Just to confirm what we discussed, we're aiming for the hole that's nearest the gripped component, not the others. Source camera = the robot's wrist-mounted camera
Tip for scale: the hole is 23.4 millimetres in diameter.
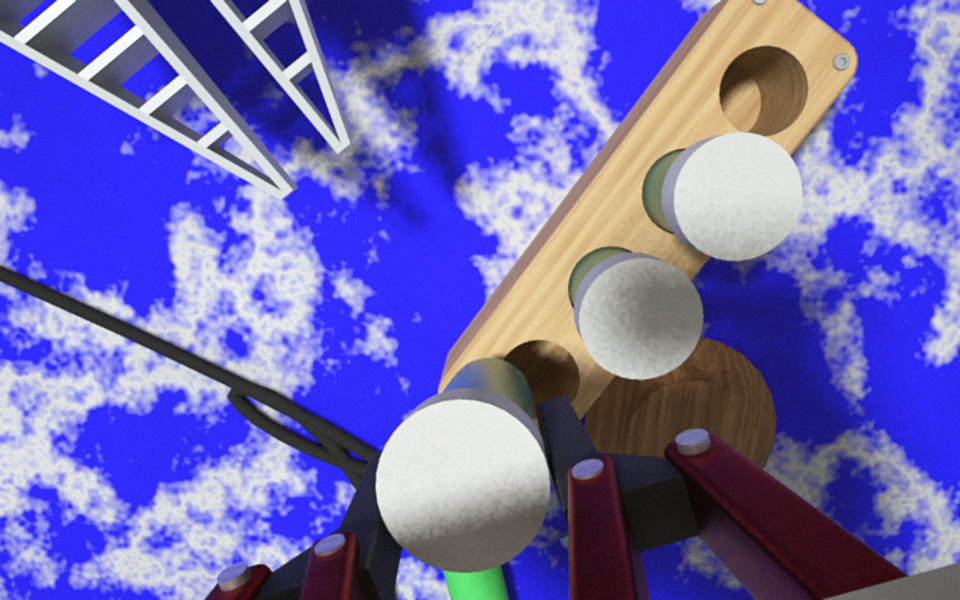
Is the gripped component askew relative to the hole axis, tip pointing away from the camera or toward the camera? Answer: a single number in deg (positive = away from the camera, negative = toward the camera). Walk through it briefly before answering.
If it were straight, the gripped component would be seen about 17° from end-on
It's seen about 10° from end-on
Its tail end leans 17 - 10 = 7° toward the camera, so its tip points away from the camera
Answer: 7

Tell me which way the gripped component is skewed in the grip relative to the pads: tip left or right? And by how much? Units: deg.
0°

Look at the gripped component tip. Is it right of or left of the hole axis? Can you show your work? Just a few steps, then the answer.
Tip at (489, 400), hole at (538, 379)
Gap along the axis ≈ 16.9 mm
Pushed straight in, it lands at (489, 382)
Its miss has a component of 48.8 px left
Scale that way ≈ 3.53 px/mm
Offset = 48.8 / 3.53 = 13.8 mm
Answer: left
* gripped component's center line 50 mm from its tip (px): (476, 442)
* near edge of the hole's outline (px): (535, 339)
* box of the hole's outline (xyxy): [497, 339, 579, 419]
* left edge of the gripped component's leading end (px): (451, 402)
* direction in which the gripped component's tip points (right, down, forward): [0.06, -0.03, 1.00]
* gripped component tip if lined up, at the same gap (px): (542, 397)
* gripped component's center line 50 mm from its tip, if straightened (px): (486, 476)
